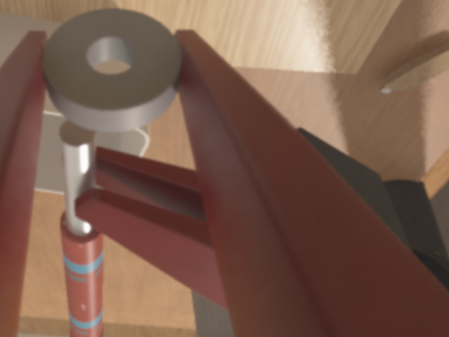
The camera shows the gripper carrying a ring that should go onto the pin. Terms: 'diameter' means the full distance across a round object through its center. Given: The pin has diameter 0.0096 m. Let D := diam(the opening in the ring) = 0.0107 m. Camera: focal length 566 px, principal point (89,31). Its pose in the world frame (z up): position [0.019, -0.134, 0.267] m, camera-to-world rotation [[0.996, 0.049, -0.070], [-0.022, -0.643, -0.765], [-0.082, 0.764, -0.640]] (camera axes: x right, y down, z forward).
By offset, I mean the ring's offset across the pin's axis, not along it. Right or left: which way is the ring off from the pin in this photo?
It's off to the right.

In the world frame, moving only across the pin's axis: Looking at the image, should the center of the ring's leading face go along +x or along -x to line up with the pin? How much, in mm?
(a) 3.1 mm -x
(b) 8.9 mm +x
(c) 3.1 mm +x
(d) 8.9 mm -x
d

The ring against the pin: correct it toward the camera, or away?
away

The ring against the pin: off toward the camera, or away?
toward the camera

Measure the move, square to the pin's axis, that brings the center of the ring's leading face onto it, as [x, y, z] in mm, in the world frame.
[-8.9, -0.3, -3.1]

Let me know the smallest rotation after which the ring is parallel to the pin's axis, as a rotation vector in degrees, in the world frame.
[-2, 0, -2]

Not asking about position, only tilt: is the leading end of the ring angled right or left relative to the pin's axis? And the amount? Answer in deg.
2 deg right

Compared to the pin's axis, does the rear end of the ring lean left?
Yes

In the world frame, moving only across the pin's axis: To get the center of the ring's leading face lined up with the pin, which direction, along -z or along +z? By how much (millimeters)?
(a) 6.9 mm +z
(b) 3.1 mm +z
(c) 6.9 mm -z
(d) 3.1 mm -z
d

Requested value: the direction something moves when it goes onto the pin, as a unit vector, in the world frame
[0.00, -0.99, 0.11]
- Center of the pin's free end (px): (77,131)
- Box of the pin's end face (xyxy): [59, 117, 95, 146]
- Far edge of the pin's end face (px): (77,117)
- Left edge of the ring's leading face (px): (46,80)
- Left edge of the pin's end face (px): (59,131)
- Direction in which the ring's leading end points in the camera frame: [0.05, 0.70, 0.71]
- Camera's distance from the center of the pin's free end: 14.9 cm
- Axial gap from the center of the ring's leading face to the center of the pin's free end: 25.1 mm
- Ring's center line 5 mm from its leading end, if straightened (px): (112,62)
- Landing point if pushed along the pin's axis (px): (110,143)
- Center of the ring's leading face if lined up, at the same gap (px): (74,65)
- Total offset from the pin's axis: 9.4 mm
